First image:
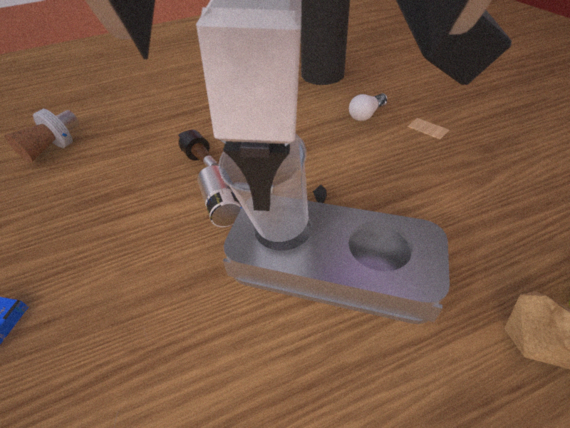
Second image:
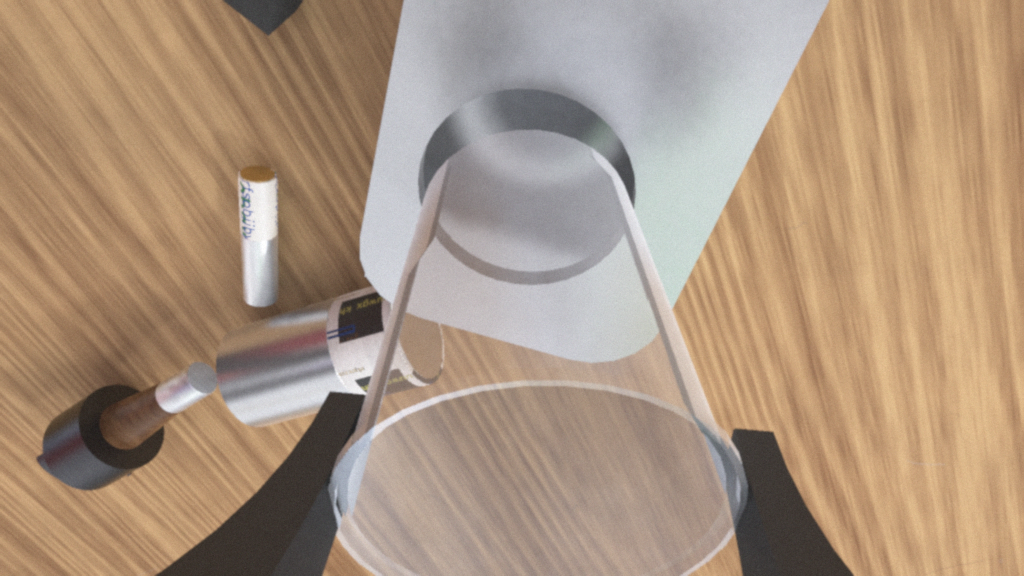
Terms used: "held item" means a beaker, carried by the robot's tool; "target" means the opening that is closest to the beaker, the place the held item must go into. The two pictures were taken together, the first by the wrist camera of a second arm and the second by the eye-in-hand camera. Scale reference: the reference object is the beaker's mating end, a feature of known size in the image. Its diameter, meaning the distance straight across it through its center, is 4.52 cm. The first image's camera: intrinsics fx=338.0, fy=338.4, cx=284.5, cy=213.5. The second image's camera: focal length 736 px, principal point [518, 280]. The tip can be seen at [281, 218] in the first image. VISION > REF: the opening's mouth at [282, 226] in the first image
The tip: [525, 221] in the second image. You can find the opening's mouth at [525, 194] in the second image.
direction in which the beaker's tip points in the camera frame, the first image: [0.17, 0.58, 0.79]

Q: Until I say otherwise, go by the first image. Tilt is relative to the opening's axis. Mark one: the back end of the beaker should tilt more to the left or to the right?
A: right

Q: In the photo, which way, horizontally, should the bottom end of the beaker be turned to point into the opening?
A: Left
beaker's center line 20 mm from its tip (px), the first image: [276, 204]
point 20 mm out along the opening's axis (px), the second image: [517, 238]

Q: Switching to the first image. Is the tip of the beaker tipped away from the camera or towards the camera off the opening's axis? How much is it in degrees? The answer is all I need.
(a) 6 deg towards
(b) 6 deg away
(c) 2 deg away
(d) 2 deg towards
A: b
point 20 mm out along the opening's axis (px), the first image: [281, 211]
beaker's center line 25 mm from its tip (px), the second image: [528, 298]
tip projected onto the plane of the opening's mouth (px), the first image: [282, 227]
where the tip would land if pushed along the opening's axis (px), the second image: [530, 196]

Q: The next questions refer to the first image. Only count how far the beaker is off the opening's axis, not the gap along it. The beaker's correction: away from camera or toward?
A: Away from the camera.

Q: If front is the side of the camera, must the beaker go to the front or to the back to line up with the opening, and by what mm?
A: To the back, 1 mm.

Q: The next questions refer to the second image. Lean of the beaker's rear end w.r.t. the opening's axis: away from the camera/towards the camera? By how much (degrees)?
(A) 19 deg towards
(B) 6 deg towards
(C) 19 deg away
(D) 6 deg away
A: D

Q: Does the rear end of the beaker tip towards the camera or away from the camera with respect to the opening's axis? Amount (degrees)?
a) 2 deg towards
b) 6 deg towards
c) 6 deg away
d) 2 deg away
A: c
